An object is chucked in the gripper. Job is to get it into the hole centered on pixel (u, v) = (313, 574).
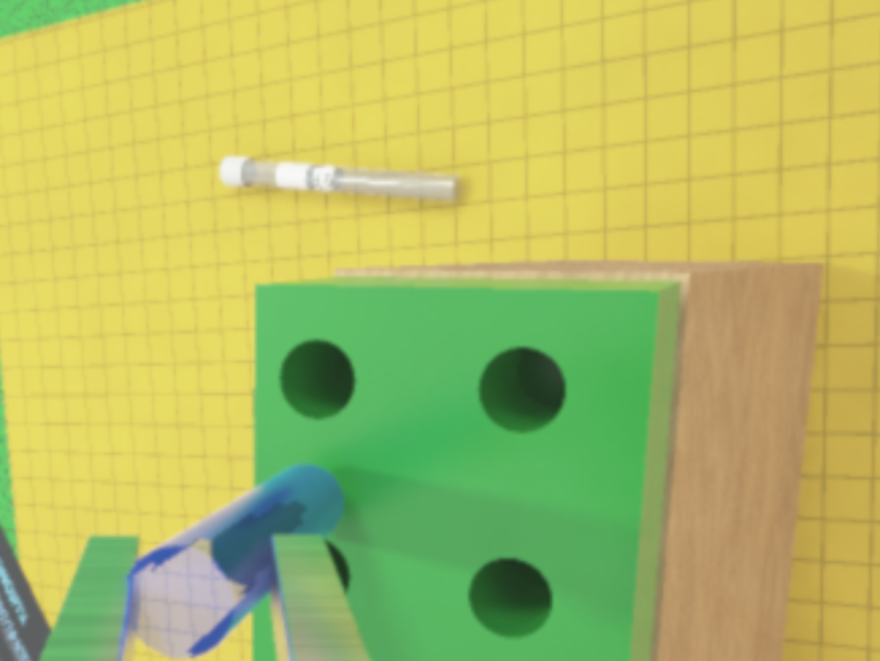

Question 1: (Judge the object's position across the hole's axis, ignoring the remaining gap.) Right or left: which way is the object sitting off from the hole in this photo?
right
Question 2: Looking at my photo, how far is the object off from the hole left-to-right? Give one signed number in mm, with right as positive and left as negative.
+1 mm
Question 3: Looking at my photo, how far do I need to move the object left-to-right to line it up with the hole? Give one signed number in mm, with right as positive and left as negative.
-1 mm
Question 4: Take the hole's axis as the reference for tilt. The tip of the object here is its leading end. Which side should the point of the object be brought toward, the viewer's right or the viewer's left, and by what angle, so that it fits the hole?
The viewer's right, 9°
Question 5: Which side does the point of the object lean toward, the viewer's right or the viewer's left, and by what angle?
The viewer's left, 9°
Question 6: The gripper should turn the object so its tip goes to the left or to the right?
So the tip goes to the right.
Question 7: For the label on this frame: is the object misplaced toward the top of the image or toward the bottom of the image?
Top
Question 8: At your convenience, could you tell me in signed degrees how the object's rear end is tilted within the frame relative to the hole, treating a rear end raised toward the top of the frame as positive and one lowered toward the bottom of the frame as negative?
+3°
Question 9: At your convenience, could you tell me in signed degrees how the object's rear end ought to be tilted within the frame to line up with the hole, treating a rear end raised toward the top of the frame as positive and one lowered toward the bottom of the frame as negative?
-3°
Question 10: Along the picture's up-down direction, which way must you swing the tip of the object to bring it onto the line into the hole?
Upward
